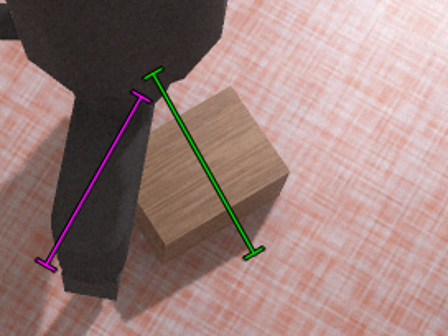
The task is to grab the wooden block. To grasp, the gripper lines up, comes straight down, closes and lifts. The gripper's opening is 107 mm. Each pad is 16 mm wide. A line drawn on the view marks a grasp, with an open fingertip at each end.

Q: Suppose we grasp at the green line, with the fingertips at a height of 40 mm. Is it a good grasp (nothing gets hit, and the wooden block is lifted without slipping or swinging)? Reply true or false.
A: false
